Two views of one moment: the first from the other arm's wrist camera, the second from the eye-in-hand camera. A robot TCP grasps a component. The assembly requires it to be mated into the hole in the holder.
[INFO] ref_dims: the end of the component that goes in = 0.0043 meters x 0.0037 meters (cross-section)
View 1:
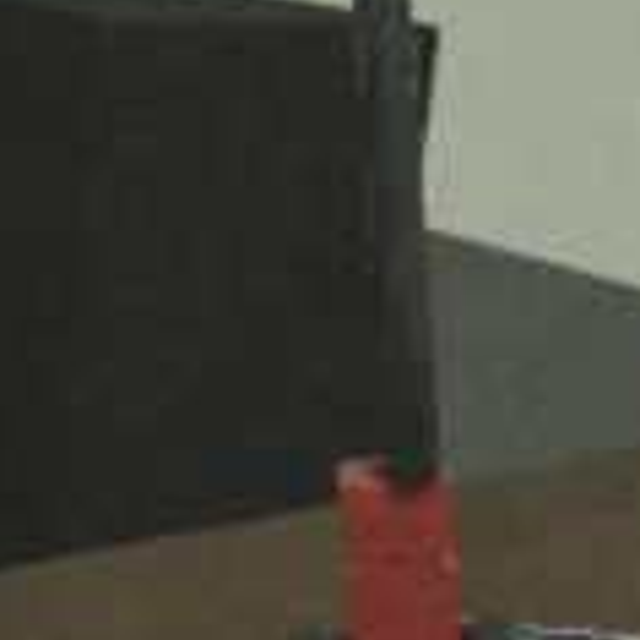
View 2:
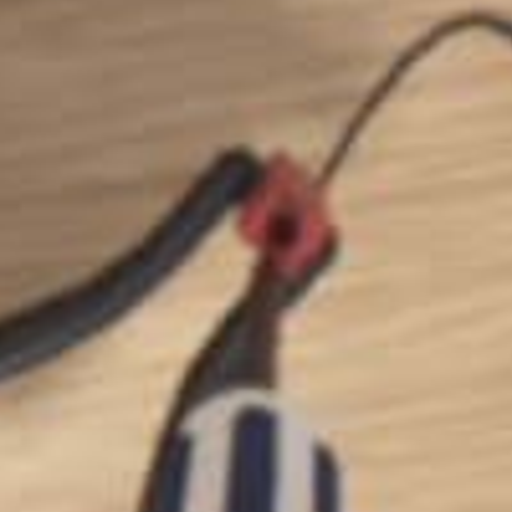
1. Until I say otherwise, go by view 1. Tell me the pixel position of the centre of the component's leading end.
[415, 483]

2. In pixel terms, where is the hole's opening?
[393, 471]

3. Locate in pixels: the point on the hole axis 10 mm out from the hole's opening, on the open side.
[384, 350]

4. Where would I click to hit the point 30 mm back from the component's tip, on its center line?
[388, 96]

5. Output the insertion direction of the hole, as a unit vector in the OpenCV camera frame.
[0.09, 0.96, 0.27]

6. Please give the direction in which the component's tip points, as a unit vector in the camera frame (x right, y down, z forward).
[0.09, 0.96, 0.27]

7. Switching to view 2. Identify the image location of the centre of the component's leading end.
[265, 269]

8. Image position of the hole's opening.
[282, 231]

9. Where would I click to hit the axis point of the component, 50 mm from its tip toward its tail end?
[257, 391]

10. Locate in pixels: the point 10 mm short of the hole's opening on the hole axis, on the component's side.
[281, 250]

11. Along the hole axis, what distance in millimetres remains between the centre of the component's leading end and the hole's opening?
0.1 mm

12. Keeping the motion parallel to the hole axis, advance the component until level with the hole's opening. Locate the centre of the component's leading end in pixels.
[266, 269]

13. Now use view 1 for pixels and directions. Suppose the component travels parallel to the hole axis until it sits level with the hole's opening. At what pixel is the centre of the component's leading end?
[415, 485]

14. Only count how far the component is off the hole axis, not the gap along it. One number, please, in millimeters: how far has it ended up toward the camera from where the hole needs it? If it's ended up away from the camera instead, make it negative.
+4.9 mm

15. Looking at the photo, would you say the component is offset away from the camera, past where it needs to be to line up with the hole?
No

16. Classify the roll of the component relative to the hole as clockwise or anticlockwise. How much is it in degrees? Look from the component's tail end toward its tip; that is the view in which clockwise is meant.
Unclear from this view: somewhere between 19 degrees clockwise and 16 degrees anticlockwise. A closer look or another angle would help.

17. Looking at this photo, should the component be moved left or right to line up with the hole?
It should be moved left.

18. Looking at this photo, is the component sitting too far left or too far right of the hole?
It's sitting too far right.

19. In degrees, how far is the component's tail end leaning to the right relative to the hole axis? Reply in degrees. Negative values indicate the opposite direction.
0
